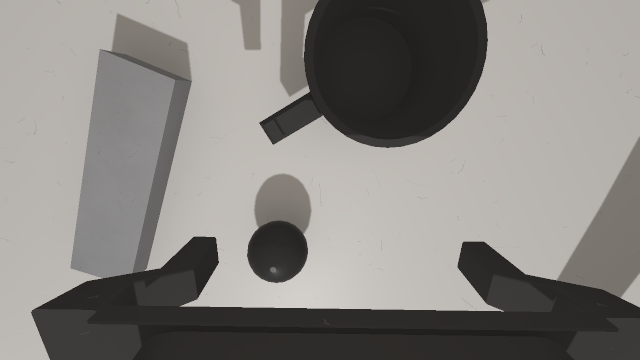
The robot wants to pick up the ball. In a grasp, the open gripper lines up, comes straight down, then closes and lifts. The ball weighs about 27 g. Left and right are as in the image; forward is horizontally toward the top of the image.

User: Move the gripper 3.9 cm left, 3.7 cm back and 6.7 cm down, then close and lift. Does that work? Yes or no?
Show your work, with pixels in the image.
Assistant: Open fingertips: [202, 241] and [349, 244]
Their height above the table: 2.5 cm
Way in: clear.
The fingers overlap it by 1.9 cm from their tips.
Width at the pads: 4.2 cm
Once gripped, the pads press on it about 15° from head-on.
Weight: about 27 g
Center of mass: [278, 250], 0.8 cm horizontally from the middle of where it's gripped
The pads can hold that.
Answer: Yes

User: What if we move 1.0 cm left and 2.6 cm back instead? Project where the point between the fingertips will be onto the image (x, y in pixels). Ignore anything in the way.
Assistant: [316, 301]

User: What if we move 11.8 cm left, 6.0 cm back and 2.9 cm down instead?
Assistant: [138, 310]

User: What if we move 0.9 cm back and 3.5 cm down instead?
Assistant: [334, 230]

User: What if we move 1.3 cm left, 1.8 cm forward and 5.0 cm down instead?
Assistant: [311, 178]
